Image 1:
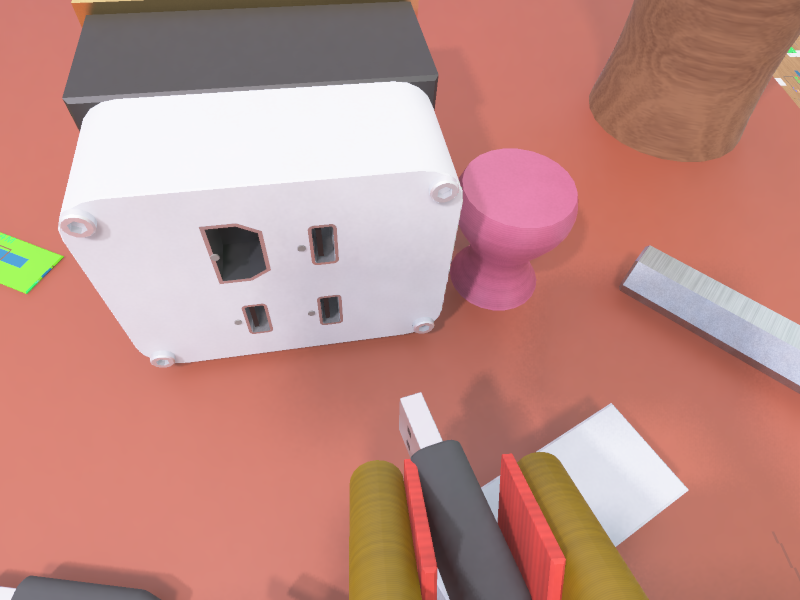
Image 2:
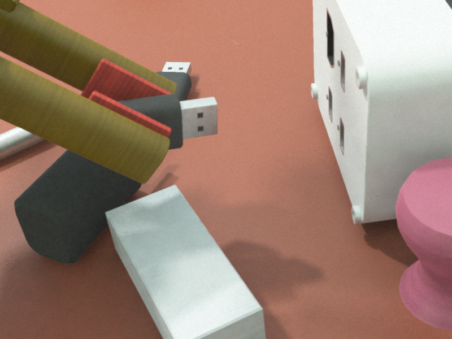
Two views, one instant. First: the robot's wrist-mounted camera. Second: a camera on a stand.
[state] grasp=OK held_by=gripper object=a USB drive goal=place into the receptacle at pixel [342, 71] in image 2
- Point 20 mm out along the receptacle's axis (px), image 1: (333, 313)
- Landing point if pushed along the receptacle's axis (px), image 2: (351, 97)
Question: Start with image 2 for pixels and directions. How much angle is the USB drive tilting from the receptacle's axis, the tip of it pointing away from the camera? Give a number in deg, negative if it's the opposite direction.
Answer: +11
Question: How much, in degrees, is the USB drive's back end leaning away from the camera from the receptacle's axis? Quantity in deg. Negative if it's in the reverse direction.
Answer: -11
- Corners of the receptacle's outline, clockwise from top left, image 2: (341, 51), (344, 59), (344, 91), (341, 83)
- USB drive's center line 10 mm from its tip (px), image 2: (185, 119)
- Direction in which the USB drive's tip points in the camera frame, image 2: [0.97, -0.15, 0.20]
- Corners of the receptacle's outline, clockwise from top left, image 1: (311, 228), (333, 226), (335, 260), (315, 263)
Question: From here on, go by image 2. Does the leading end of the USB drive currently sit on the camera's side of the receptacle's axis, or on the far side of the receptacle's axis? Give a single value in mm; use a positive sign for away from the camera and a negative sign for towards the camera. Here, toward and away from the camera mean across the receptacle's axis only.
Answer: -9.1
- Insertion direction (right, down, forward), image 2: [0.99, -0.13, 0.01]
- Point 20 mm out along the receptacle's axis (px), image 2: (283, 79)
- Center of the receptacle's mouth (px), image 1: (323, 245)
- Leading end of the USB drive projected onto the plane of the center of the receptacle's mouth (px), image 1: (375, 245)
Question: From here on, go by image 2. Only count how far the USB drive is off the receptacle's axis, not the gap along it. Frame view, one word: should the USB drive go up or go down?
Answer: up
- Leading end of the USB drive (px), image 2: (216, 115)
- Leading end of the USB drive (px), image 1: (409, 410)
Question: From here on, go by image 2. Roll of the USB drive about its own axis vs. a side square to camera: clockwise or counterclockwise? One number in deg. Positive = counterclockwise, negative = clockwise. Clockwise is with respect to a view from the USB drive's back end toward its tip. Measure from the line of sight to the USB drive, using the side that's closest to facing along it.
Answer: -36
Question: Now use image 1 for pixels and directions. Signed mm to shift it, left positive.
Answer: 12.3 mm
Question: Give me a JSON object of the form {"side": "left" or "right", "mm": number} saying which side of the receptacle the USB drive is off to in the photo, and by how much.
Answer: {"side": "right", "mm": 12.3}
